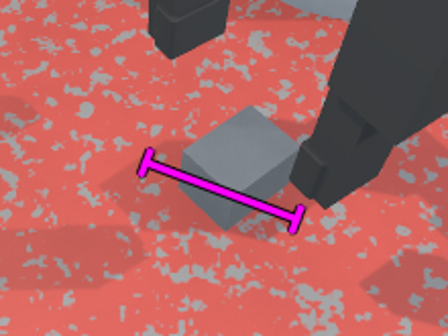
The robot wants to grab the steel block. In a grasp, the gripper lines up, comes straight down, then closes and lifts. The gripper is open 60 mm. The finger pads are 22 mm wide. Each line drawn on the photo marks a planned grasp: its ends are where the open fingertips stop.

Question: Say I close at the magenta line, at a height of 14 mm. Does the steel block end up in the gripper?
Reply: Yes
